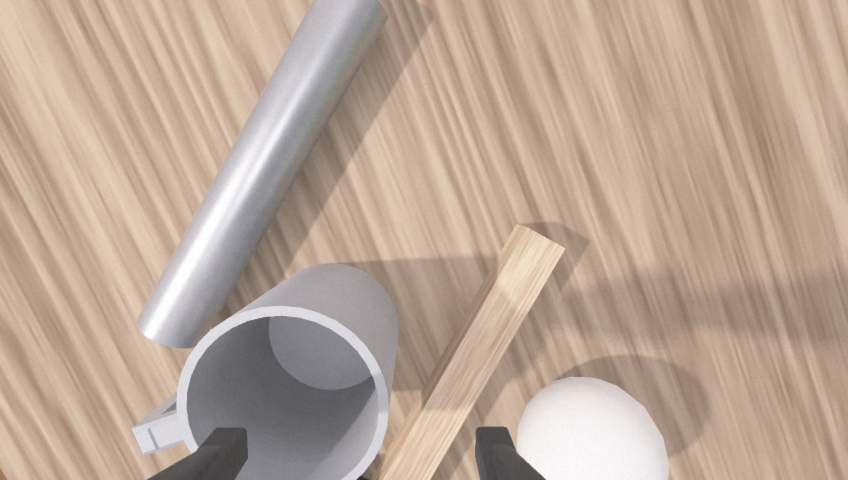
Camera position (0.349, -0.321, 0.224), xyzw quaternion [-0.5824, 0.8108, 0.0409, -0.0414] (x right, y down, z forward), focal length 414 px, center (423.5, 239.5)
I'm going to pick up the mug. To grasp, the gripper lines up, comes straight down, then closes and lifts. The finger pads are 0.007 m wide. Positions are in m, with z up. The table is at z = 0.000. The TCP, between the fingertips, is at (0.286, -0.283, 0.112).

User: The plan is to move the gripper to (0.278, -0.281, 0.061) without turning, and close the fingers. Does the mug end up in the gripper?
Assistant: Yes

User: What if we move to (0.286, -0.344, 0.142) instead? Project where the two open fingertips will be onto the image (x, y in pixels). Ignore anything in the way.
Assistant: (462, 439) and (764, 438)

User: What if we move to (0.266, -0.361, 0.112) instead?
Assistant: (529, 423) and (751, 422)

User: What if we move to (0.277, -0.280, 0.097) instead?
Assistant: (269, 444) and (469, 443)
